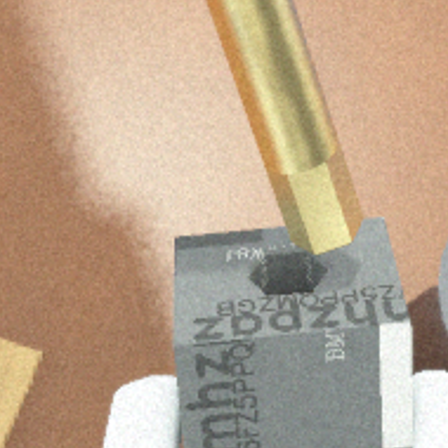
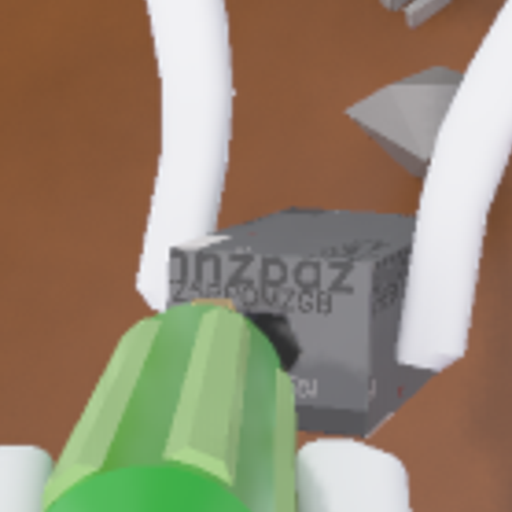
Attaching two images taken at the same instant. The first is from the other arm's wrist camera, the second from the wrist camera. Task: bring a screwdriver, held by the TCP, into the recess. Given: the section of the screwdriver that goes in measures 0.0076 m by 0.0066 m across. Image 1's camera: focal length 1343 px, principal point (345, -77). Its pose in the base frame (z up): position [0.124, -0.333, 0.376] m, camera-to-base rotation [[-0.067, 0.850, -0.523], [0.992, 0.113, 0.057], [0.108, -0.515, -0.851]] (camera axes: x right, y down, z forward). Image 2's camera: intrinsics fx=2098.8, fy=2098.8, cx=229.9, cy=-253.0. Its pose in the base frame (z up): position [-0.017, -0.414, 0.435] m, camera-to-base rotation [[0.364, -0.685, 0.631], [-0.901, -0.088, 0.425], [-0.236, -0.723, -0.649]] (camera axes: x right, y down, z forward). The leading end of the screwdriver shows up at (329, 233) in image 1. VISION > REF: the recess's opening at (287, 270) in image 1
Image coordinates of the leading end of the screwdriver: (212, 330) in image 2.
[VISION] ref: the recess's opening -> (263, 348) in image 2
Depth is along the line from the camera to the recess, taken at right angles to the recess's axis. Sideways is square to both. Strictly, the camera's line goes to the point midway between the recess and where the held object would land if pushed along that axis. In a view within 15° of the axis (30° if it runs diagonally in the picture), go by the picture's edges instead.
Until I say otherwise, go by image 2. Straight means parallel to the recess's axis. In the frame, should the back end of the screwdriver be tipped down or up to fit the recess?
up
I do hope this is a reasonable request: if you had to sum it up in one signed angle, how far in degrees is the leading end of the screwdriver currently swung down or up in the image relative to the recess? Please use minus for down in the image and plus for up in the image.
+7°
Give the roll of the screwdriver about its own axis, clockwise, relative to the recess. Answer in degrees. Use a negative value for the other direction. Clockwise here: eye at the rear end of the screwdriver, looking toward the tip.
-4
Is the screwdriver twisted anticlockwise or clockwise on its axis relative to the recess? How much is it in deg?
Anticlockwise, 4 degrees
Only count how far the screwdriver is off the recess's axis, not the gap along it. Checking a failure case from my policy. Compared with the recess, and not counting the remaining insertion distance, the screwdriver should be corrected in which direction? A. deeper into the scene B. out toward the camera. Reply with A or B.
B
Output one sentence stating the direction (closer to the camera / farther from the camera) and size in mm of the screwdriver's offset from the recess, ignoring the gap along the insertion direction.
The screwdriver is 2.5 mm farther from the camera.
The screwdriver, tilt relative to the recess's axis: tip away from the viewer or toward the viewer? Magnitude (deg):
Away, 12 degrees
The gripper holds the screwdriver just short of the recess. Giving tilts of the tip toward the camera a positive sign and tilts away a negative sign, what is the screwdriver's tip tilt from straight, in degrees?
-12°
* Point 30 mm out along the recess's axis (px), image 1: (271, 2)
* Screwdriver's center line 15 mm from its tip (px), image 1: (286, 107)
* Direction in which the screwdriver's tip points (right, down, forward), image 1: [0.27, 0.89, 0.37]
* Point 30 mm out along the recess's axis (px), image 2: (185, 393)
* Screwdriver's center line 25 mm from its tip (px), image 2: (204, 368)
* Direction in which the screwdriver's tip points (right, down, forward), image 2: [0.02, 0.13, 0.99]
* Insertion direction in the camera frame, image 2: [0.26, 0.13, 0.96]
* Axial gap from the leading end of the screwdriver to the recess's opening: 5.4 mm
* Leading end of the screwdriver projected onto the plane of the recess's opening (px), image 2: (226, 323)
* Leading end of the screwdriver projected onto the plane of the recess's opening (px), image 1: (331, 279)
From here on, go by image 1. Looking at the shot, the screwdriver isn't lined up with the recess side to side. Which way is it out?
Right
